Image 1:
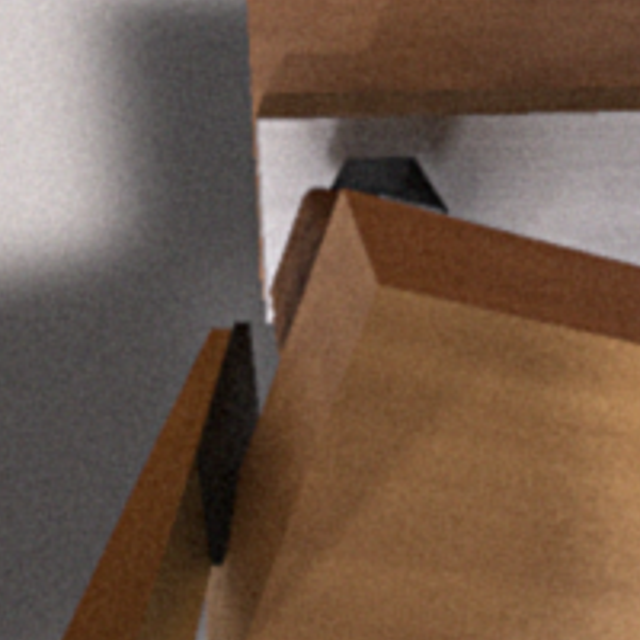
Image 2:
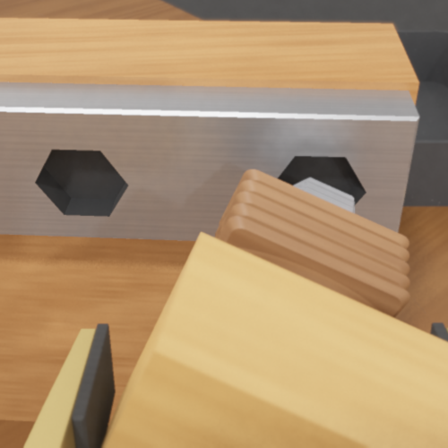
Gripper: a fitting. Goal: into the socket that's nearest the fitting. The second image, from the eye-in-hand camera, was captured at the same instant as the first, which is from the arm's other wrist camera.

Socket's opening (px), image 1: (381, 212)
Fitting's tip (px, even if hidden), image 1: (392, 250)
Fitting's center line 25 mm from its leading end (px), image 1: (425, 326)
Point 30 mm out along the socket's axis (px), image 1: (384, 296)
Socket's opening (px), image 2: (317, 191)
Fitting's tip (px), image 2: (314, 213)
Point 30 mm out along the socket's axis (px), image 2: (326, 276)
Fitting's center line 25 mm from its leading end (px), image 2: (300, 290)
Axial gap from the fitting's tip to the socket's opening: 11.4 mm
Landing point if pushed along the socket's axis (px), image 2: (311, 184)
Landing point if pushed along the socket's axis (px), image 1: (390, 222)
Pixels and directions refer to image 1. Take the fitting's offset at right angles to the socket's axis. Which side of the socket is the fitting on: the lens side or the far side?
the far side
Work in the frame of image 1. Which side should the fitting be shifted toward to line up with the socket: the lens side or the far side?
the lens side
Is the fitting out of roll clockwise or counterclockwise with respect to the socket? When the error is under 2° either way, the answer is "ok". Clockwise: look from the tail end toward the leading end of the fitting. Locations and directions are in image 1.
Clockwise
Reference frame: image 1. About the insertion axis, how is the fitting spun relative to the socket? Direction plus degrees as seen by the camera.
CW 21°
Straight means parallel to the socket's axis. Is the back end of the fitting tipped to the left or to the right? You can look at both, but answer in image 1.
right
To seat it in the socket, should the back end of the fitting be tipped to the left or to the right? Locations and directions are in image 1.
left
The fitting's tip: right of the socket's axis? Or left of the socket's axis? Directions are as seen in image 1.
Right
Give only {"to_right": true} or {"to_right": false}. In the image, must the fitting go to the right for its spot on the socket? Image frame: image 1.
{"to_right": false}
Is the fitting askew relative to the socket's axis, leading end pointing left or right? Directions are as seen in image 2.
Right
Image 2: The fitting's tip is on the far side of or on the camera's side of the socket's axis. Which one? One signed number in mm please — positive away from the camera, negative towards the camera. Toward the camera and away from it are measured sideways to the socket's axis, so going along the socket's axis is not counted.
-2.2
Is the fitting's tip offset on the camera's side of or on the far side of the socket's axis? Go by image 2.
Camera's side
